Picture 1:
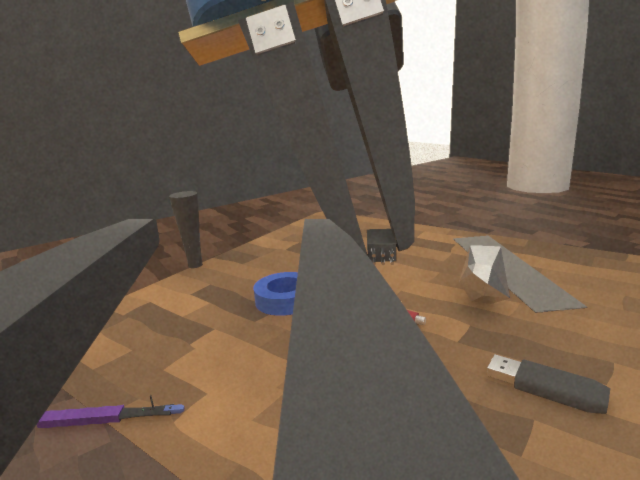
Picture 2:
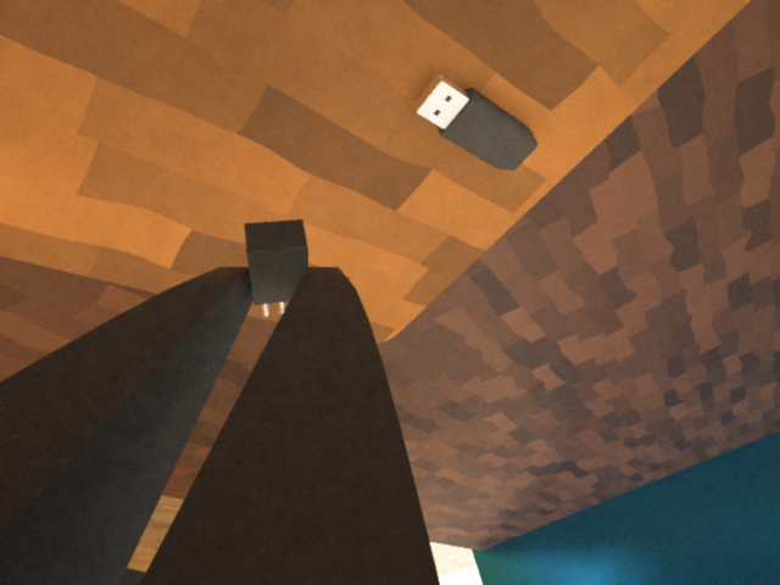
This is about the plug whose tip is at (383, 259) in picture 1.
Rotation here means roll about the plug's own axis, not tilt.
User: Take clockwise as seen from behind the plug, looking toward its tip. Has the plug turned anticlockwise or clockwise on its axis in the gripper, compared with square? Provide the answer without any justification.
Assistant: anticlockwise
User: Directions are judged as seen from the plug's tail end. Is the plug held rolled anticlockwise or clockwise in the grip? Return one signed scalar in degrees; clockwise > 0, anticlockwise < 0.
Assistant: -13
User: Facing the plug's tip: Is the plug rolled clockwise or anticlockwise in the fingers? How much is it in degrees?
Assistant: clockwise, 13°
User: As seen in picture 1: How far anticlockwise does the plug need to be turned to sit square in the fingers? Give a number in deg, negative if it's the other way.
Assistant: 13
